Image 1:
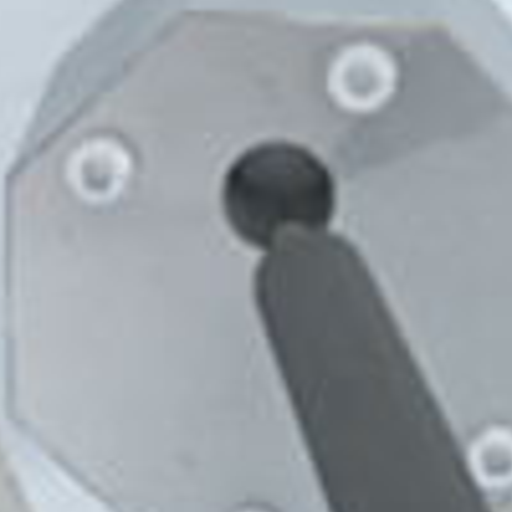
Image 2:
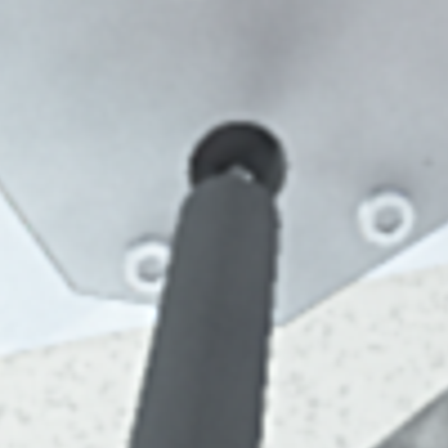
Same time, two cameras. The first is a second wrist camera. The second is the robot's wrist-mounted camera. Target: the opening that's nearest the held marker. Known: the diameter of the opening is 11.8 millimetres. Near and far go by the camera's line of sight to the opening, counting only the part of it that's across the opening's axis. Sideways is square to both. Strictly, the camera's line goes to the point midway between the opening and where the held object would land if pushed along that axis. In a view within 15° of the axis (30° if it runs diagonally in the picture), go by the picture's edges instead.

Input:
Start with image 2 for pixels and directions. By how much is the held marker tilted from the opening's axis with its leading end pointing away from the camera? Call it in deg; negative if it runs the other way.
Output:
+3
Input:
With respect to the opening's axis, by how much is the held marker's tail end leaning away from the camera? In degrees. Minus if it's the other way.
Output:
-3
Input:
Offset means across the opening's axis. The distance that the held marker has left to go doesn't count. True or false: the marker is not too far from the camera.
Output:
True
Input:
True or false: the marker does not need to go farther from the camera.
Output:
False
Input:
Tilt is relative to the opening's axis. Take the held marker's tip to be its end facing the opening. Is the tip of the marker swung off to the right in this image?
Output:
Yes.
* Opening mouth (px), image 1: [278, 197]
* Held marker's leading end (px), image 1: [285, 226]
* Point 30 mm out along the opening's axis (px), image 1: [270, 295]
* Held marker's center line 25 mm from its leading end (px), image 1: [319, 304]
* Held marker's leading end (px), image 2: [237, 169]
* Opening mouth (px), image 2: [237, 169]
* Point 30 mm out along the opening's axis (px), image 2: [267, 259]
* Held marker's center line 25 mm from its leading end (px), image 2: [226, 243]
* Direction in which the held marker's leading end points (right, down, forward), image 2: [0.15, -0.47, 0.87]
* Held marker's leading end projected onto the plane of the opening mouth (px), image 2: [232, 157]
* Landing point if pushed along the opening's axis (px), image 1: [286, 211]
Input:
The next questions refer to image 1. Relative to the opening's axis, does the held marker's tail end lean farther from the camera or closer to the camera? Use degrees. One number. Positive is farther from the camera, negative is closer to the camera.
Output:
-2
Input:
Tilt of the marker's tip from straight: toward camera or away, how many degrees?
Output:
Away, 2°
